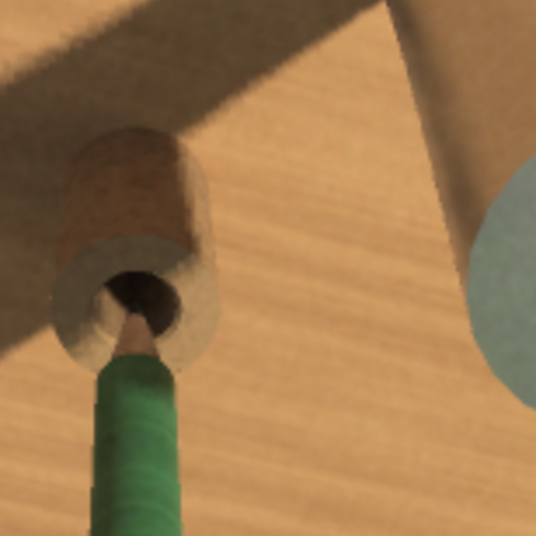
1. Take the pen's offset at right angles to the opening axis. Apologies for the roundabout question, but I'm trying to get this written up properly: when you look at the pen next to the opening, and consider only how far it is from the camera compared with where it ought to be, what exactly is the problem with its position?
It's too close to the camera
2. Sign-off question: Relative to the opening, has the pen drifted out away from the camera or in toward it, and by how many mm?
In toward the camera, 3.3 mm
